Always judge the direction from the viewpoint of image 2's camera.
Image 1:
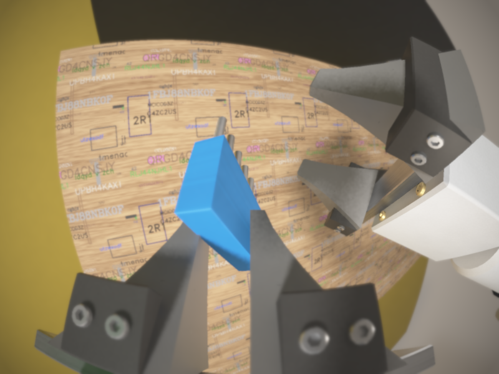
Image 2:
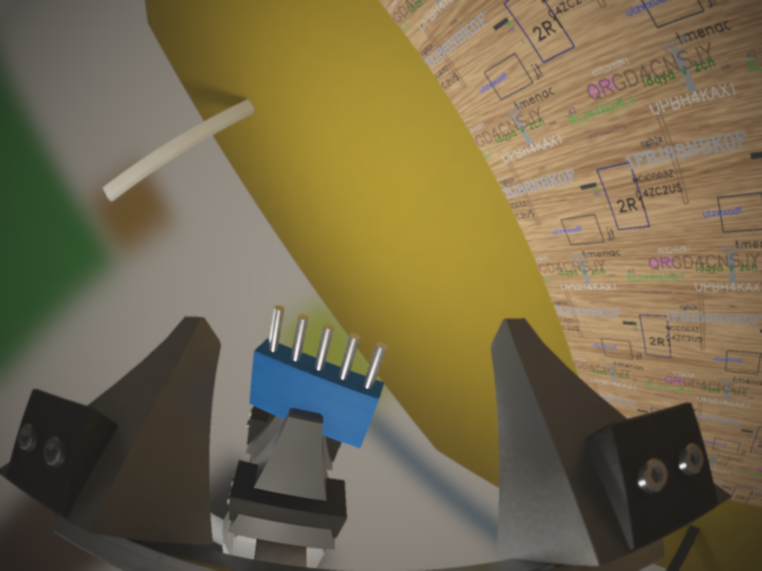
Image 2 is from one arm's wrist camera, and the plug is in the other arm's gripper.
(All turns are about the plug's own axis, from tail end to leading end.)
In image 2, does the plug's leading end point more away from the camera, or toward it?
toward
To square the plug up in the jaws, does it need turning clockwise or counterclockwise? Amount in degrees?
counterclockwise, 17 degrees
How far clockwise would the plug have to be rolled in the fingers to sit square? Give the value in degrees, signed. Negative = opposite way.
-17
